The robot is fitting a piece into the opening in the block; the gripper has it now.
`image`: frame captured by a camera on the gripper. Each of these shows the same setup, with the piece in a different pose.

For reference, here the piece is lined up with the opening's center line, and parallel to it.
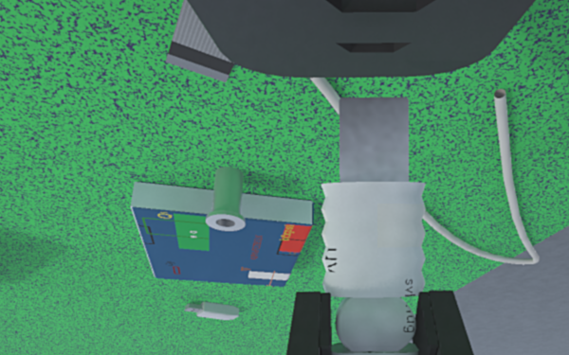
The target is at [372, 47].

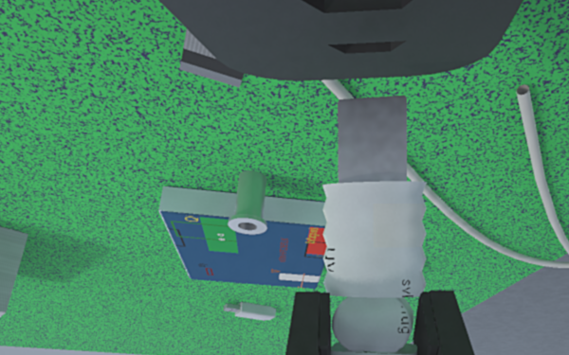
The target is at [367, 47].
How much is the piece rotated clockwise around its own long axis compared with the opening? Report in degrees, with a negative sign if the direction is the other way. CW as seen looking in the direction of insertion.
-5
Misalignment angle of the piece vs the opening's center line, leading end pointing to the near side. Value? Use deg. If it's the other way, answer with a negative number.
0
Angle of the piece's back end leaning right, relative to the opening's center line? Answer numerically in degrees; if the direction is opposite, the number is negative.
0

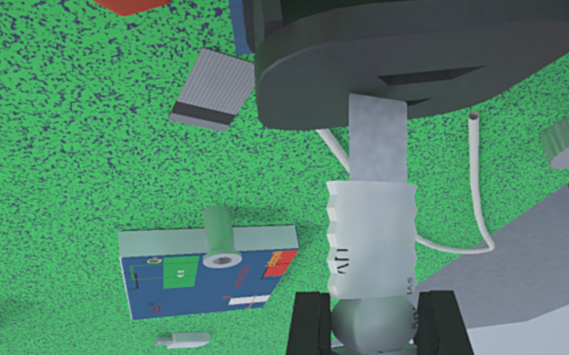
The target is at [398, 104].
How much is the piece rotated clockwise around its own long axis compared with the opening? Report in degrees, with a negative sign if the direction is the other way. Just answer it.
20
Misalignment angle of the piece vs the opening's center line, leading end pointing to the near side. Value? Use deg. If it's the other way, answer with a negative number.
-2
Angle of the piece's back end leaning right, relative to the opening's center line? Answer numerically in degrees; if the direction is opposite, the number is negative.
-7

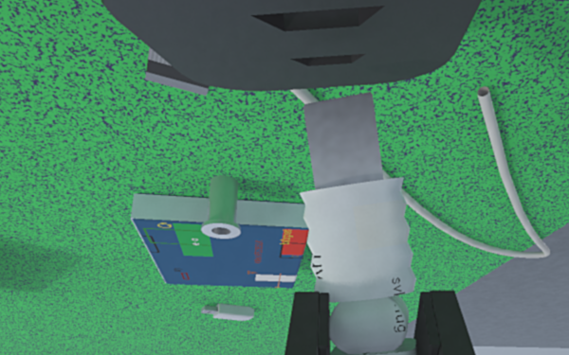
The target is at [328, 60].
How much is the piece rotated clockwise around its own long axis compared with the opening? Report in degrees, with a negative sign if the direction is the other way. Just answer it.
-7
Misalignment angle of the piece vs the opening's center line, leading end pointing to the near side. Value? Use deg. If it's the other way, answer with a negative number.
2
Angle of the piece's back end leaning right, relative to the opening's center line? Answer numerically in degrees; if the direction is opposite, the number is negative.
5

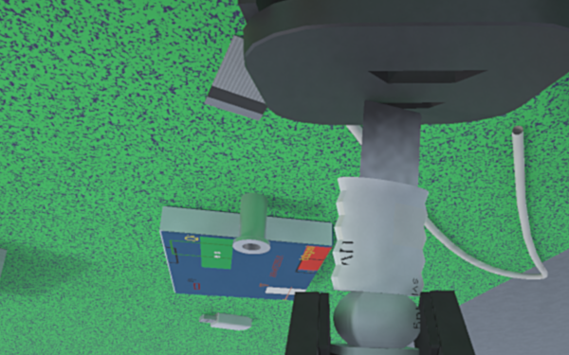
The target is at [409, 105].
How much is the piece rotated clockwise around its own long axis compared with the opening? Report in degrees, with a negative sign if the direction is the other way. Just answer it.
22
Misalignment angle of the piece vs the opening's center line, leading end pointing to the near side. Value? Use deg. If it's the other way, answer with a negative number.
-9
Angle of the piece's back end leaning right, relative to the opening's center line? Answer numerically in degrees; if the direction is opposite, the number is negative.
-3
